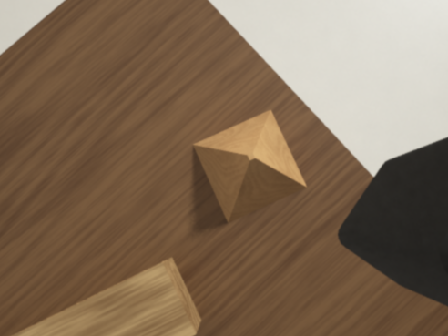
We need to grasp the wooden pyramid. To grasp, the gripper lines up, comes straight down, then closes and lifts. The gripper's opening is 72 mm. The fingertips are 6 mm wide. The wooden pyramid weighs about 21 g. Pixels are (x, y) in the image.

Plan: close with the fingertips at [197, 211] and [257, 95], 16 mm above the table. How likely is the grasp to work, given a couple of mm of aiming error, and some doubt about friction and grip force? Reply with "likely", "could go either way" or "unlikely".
unlikely
